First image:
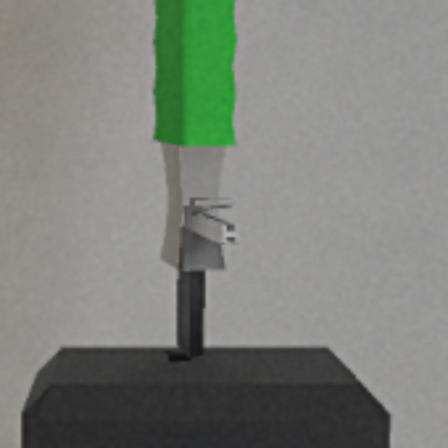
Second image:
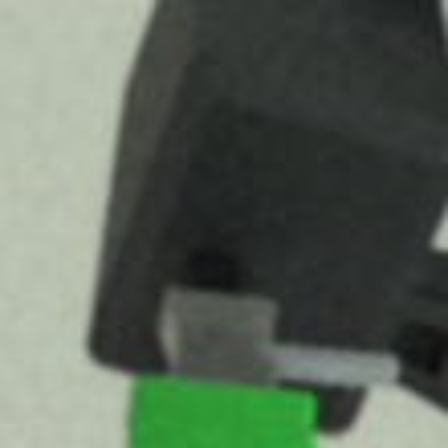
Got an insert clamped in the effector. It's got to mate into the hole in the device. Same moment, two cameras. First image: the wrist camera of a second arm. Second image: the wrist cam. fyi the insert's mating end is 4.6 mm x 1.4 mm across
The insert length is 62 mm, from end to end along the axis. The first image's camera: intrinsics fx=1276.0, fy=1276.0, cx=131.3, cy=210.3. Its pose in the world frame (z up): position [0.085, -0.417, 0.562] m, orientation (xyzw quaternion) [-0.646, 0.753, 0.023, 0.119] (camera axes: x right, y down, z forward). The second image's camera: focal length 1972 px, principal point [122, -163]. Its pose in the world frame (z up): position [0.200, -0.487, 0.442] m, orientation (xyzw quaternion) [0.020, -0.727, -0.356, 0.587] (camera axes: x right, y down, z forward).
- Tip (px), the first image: [191, 351]
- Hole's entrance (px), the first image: [178, 356]
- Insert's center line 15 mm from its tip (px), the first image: [192, 174]
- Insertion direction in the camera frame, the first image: [0.00, 1.00, 0.06]
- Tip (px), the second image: [215, 257]
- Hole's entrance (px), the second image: [222, 272]
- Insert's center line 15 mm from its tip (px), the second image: [218, 388]
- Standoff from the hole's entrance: 0.2 mm
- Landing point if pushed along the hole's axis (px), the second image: [215, 255]
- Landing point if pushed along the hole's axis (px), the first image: [191, 354]
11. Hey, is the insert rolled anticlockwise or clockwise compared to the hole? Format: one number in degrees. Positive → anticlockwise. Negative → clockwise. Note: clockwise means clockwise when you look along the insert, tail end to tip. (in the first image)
11
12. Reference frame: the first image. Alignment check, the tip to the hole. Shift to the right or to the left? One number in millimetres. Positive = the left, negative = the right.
1.1
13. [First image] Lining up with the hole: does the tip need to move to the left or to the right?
Left
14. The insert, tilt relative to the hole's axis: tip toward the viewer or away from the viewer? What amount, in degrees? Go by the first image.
Away, 2°
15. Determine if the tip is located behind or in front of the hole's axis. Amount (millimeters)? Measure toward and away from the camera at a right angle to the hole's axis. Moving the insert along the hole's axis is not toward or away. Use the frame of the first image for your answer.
Behind, 0.9 mm
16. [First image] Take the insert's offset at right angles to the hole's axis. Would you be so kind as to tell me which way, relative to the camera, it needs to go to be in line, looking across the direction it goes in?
Toward the camera
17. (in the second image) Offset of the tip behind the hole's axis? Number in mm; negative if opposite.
-1.4
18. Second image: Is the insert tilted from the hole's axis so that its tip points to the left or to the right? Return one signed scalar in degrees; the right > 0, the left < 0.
-2
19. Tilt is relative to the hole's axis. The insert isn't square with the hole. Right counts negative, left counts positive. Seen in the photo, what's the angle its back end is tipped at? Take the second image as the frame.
-2°
